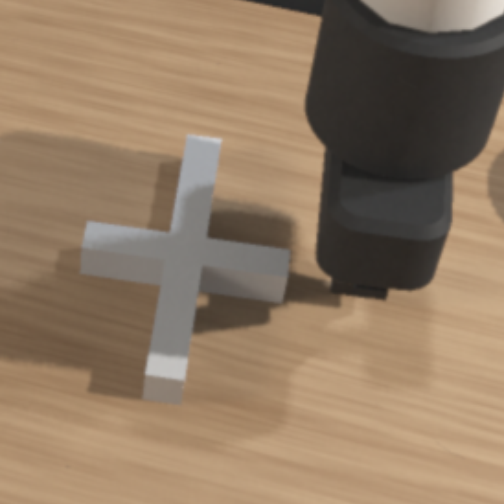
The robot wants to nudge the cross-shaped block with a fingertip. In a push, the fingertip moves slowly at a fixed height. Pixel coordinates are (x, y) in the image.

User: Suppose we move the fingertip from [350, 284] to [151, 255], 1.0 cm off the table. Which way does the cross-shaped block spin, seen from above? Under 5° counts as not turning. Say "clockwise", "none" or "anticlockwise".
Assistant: none
